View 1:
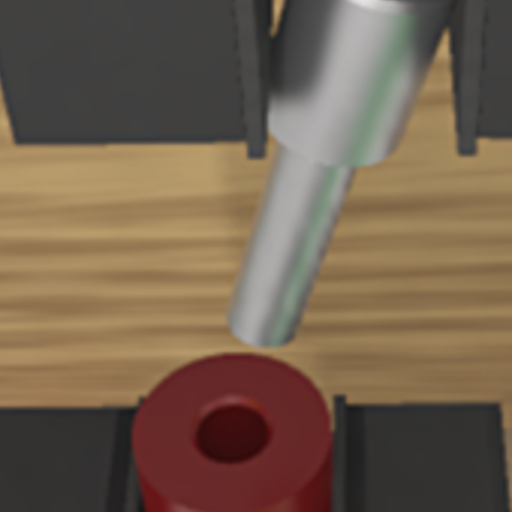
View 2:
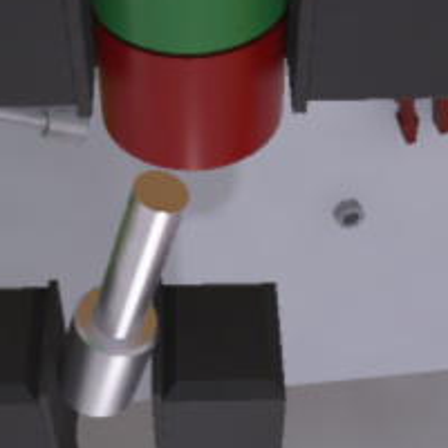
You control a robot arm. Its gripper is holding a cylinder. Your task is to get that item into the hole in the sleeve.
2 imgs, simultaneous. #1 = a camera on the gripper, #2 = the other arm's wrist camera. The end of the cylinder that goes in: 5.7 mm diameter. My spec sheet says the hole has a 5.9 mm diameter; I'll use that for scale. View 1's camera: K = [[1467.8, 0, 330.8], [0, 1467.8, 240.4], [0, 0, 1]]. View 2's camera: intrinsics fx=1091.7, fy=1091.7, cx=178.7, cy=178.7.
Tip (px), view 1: (262, 318)
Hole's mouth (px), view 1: (232, 429)
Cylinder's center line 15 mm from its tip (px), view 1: (309, 180)
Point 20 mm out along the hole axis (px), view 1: (211, 260)
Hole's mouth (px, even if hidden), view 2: (192, 105)
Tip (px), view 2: (161, 191)
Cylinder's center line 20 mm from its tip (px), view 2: (119, 312)
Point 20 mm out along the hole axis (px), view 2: (194, 249)
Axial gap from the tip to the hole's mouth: 12 mm
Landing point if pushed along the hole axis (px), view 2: (156, 97)
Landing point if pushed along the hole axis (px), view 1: (271, 418)
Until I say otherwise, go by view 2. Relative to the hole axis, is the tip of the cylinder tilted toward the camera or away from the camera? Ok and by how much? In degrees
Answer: 0.5° away
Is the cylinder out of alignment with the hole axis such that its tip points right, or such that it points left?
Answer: Right
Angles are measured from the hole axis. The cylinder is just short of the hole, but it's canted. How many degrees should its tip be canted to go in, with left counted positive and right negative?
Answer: +15.3°
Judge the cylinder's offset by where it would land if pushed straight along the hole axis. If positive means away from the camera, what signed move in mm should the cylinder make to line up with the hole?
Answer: -1 mm
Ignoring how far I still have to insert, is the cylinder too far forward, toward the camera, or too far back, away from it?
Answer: It's too far back.
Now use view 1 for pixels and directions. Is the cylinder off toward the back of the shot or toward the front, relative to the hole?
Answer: Toward the back
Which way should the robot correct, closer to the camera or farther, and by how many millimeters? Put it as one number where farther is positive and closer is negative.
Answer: -1 mm
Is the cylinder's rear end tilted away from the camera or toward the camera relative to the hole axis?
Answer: Toward
